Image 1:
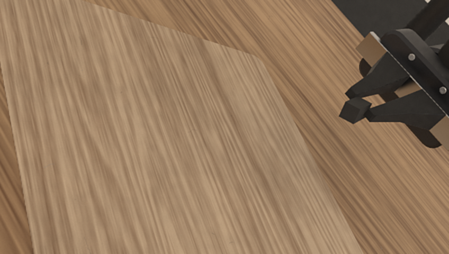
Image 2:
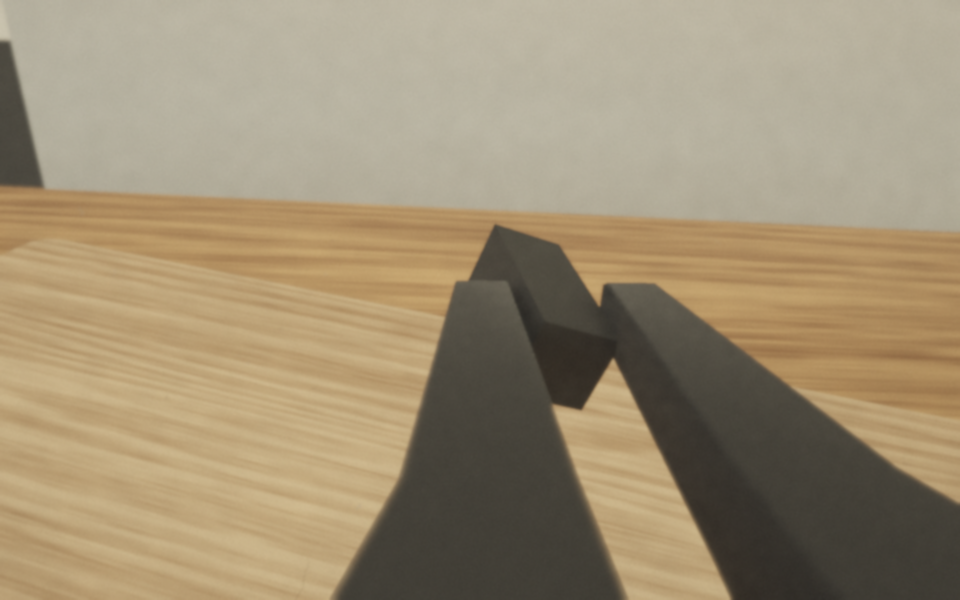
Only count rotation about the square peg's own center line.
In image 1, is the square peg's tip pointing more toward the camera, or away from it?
toward
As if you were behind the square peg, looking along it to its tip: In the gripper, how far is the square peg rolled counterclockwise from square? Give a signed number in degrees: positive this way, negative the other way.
-20
